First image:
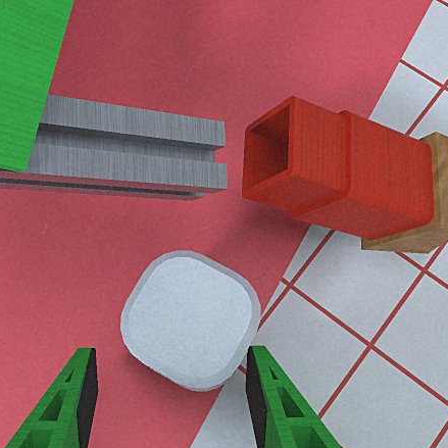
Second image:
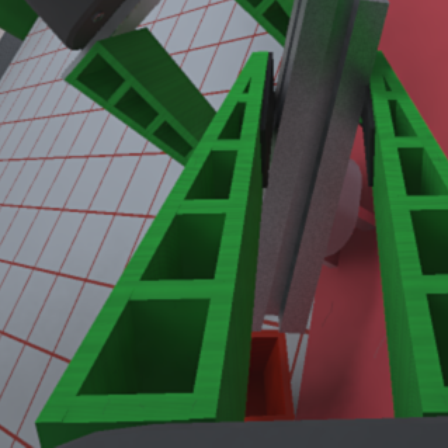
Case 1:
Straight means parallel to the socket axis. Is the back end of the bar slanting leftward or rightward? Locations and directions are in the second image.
It slants leftward.
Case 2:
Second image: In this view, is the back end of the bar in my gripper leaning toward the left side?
Yes
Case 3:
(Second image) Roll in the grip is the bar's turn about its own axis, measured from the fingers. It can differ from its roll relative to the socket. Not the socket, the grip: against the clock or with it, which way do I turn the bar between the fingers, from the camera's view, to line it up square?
with
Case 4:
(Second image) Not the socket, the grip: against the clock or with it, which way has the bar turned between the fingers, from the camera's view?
against
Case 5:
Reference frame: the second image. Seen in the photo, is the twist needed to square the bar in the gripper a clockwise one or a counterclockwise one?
It's a clockwise twist.
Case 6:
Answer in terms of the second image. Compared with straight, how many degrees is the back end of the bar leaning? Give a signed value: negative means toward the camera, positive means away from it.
+10°
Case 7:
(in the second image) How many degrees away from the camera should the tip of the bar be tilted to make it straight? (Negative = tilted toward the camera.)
10°
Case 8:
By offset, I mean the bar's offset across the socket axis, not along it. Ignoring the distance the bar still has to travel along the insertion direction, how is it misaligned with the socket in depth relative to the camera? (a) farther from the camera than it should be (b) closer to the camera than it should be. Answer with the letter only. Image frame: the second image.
a
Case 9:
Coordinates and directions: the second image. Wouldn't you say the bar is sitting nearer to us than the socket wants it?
No
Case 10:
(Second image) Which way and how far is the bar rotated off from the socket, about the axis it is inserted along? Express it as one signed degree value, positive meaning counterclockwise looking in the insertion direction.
-6°
